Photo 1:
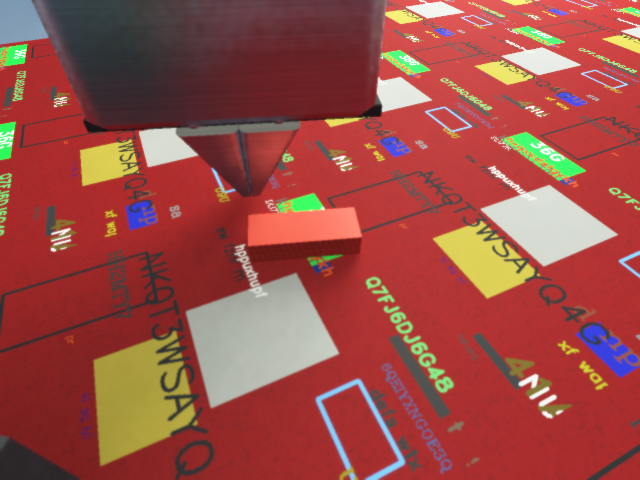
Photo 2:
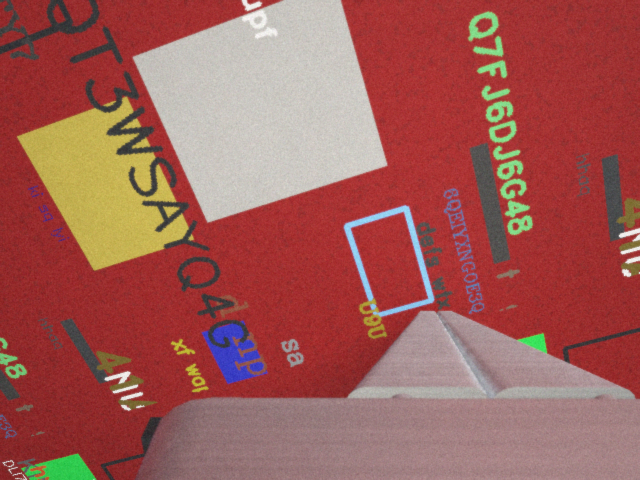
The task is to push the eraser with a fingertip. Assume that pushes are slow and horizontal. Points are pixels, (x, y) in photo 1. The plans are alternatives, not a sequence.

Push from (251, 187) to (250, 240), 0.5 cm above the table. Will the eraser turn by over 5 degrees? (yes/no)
yes

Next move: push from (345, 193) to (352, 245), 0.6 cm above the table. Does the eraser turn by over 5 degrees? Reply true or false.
true

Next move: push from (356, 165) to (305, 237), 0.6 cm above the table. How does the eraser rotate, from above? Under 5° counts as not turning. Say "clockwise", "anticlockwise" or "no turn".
clockwise

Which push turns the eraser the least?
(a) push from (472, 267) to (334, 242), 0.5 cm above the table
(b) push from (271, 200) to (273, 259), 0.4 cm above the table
(a)
